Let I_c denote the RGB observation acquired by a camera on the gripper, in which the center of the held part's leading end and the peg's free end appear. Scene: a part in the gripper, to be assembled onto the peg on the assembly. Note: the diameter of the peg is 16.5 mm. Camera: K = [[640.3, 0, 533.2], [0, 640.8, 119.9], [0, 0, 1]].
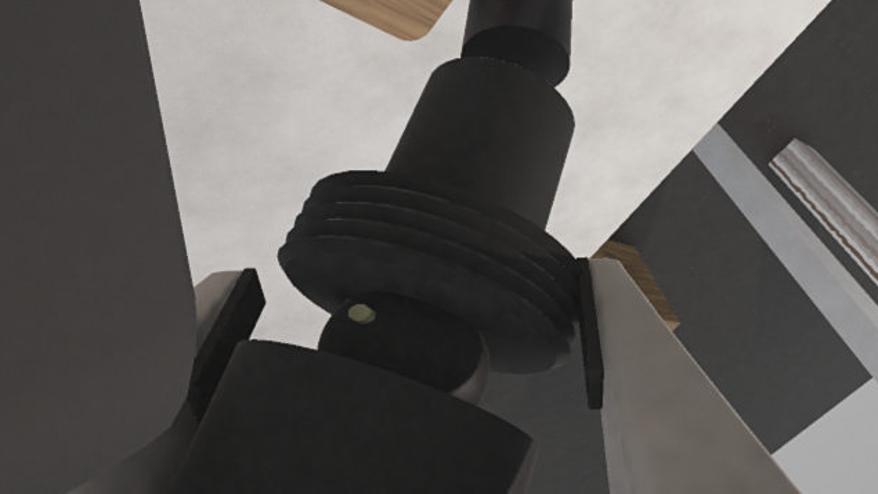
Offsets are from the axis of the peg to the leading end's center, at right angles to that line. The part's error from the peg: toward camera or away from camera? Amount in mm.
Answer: Away from camera, 3.0 mm.

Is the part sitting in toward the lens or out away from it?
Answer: out

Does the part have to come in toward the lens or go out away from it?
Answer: in

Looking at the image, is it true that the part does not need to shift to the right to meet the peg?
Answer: No

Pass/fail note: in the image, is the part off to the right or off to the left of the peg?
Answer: Off to the left

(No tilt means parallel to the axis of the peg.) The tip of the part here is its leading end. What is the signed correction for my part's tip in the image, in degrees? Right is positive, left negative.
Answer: -12.0°
